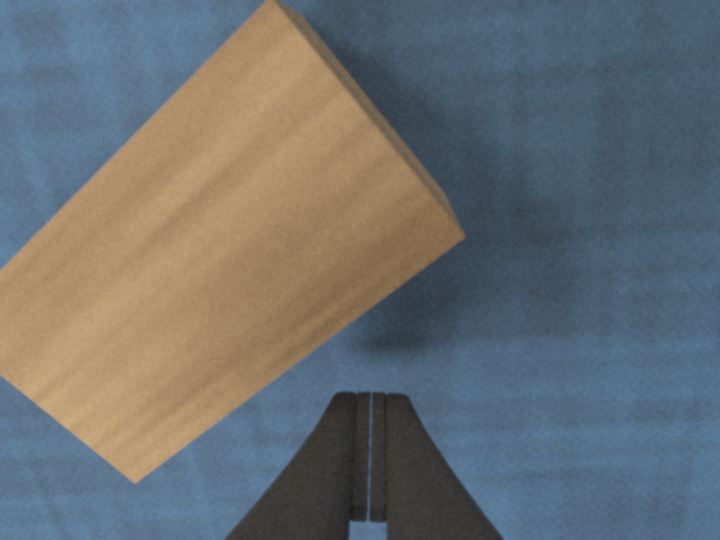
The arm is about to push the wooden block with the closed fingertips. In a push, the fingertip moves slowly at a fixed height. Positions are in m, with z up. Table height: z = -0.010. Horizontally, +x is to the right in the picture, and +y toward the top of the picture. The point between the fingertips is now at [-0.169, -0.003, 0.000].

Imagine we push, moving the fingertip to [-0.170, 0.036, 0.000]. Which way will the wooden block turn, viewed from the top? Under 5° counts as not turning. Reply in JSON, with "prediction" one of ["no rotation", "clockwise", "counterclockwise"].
{"prediction": "counterclockwise"}

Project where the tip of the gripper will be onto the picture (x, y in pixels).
[367, 191]

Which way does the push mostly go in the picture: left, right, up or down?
up
